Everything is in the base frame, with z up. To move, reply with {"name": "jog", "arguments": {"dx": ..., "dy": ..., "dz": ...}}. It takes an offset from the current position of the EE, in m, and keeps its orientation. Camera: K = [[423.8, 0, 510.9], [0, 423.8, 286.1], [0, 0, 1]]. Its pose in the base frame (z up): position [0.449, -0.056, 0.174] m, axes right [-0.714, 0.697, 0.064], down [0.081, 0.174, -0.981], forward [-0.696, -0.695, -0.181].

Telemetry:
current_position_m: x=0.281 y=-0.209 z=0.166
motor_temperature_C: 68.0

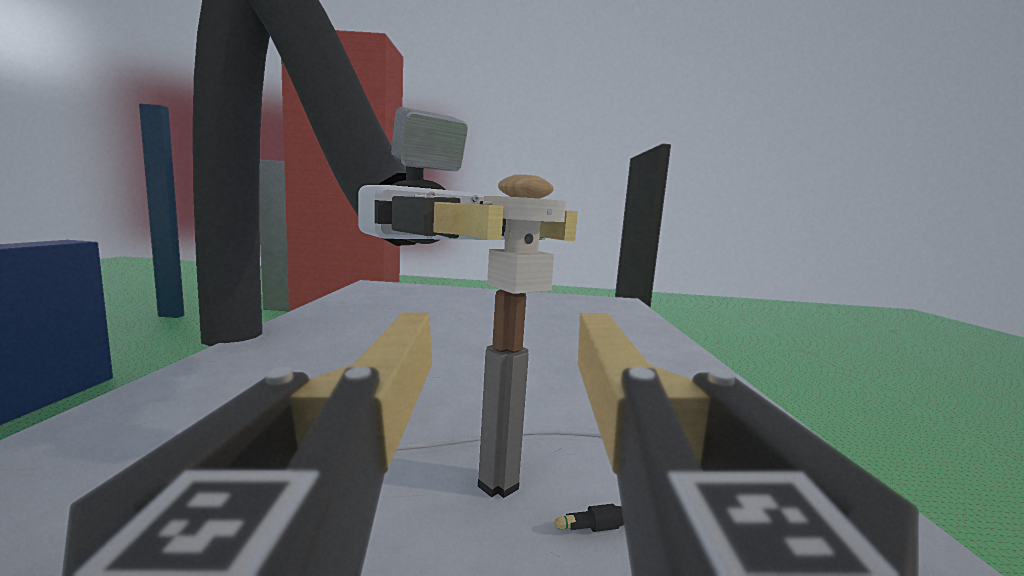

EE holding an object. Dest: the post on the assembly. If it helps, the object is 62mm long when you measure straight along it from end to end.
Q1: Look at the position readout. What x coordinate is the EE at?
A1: 0.281

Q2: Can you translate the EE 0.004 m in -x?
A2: {"name": "jog", "arguments": {"dx": -0.004, "dy": 0.000, "dz": 0.000}}
